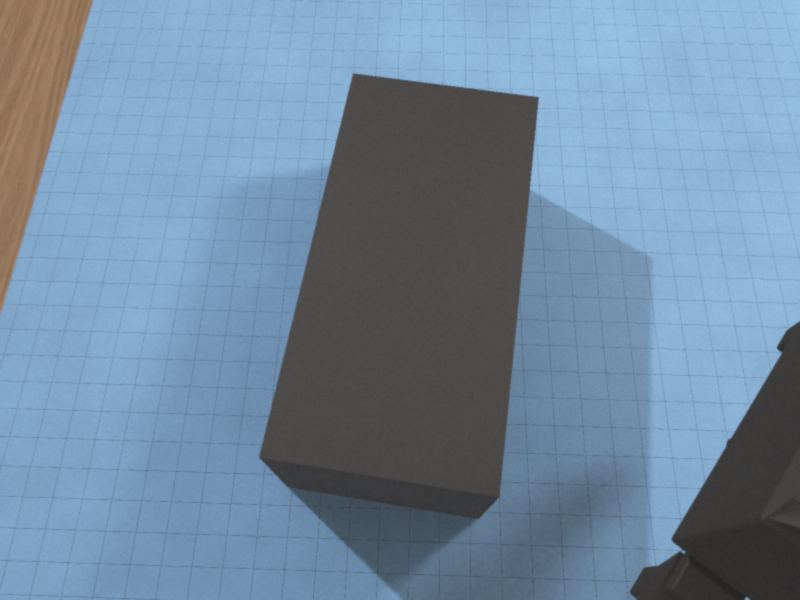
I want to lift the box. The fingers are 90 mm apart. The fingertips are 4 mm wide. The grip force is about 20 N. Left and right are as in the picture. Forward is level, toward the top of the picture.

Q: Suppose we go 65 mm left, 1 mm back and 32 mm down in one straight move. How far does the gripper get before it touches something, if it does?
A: All the way
